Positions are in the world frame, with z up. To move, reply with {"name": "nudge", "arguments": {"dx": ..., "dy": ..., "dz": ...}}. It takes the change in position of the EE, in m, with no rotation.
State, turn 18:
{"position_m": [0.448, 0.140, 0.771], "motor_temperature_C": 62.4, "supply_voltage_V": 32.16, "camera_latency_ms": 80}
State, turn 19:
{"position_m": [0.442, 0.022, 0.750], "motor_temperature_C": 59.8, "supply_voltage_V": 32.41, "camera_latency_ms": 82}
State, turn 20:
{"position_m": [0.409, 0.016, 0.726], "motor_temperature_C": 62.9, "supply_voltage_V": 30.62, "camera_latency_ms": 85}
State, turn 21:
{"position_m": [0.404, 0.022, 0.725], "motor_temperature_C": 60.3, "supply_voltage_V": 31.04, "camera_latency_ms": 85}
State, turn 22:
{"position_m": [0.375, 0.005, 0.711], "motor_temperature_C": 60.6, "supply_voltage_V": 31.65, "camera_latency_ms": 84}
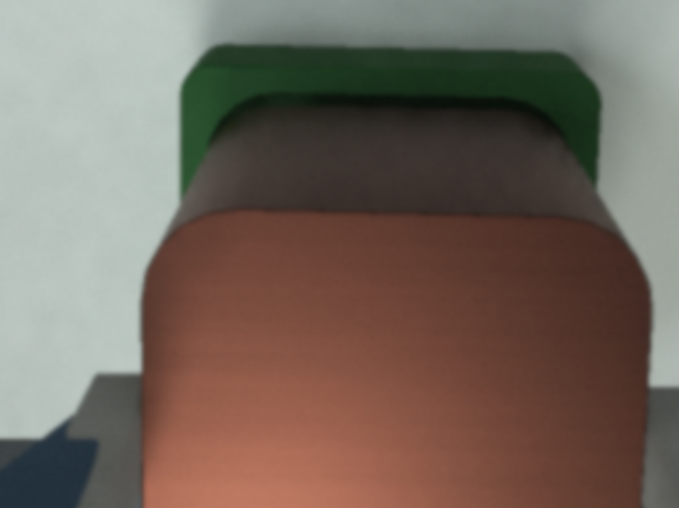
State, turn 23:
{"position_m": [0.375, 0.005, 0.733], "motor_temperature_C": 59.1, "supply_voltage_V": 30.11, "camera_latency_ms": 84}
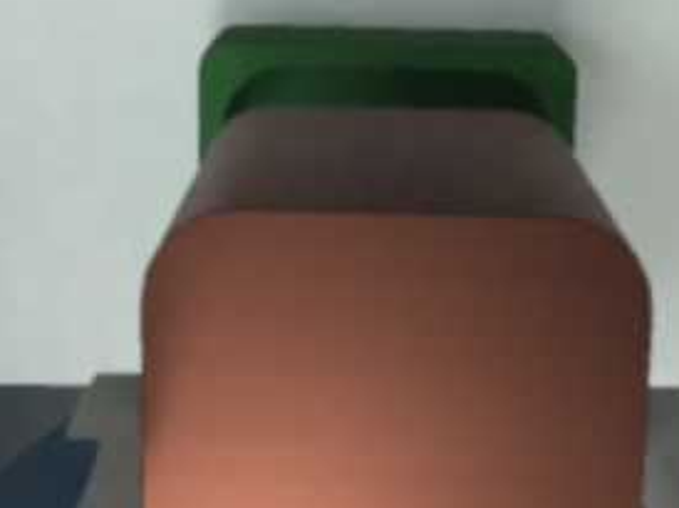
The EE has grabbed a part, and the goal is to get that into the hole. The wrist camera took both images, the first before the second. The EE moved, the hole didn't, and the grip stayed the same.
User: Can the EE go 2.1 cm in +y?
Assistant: {"name": "nudge", "arguments": {"dx": 0.000, "dy": 0.021, "dz": 0.000}}

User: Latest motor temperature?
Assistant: 59.1 C

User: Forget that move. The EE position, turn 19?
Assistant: [0.442, 0.022, 0.750]
